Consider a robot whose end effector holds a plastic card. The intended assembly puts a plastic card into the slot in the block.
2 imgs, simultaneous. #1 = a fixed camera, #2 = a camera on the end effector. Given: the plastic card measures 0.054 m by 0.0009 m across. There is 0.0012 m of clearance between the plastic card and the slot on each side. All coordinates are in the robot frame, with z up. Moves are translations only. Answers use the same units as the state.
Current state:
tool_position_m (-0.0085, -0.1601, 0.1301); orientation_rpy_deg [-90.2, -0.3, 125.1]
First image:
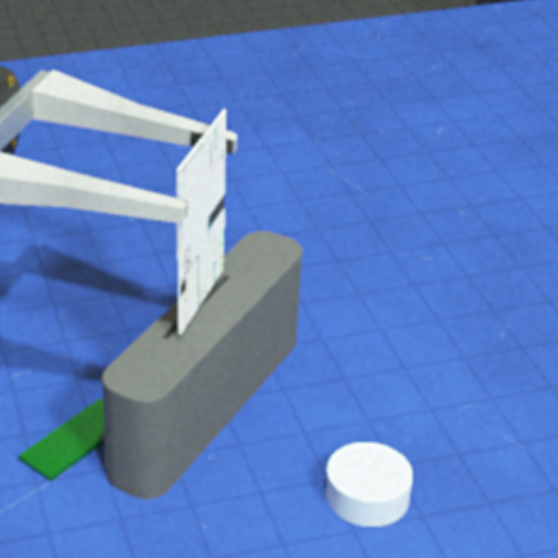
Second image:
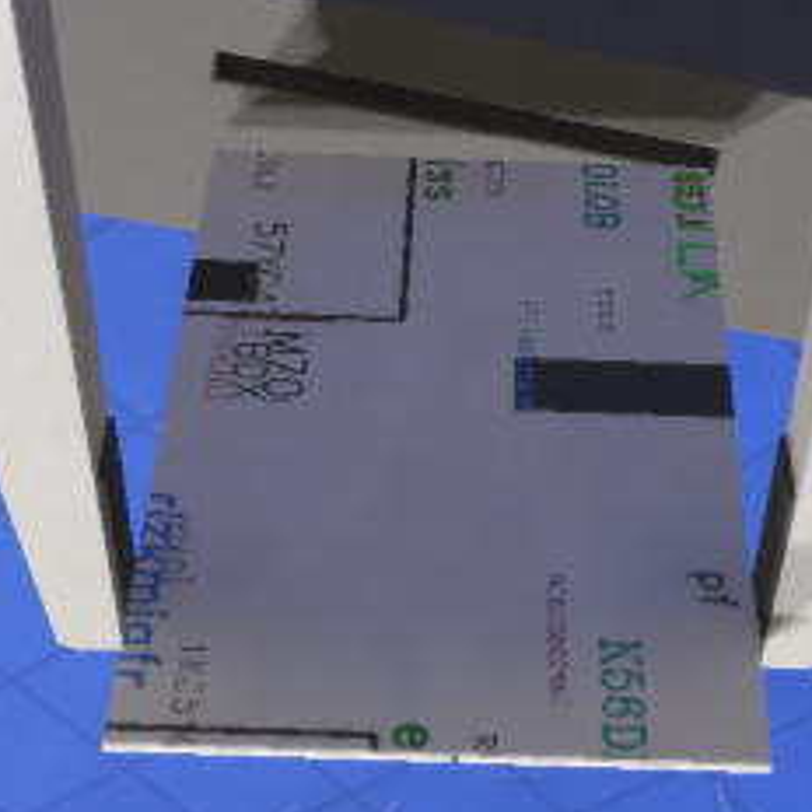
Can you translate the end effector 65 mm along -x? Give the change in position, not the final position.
(-0.0650, 0.0000, 0.0000)
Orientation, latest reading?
[-90.2, -0.3, 125.1]
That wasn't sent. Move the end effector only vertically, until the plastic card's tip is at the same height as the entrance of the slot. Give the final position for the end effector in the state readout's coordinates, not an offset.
(-0.0085, -0.1601, 0.1257)
